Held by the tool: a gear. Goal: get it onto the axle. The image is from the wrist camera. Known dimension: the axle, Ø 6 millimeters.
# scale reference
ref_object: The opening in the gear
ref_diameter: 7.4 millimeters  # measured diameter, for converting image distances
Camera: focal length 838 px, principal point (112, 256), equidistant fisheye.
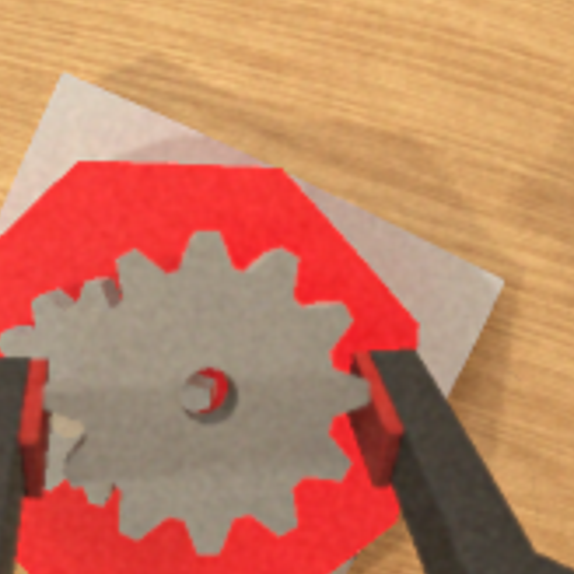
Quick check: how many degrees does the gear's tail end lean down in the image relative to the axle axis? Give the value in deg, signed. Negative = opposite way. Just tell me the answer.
-6
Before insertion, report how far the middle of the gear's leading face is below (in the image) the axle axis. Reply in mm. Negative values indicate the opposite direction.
-9.2
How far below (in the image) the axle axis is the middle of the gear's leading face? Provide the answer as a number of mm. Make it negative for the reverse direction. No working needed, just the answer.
-9.2
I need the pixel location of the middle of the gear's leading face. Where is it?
(201, 387)
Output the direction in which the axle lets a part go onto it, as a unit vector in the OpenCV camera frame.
[0.22, -0.05, 0.97]
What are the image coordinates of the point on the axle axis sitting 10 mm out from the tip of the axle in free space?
(50, 435)
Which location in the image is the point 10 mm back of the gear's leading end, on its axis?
(208, 395)
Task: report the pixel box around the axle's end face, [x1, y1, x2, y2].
[50, 402, 85, 437]
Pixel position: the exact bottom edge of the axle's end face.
(68, 437)
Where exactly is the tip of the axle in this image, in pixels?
(68, 419)
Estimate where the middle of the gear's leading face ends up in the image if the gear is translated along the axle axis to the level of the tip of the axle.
(211, 370)
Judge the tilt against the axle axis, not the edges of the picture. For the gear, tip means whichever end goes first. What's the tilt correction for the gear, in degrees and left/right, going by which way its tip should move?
12° right
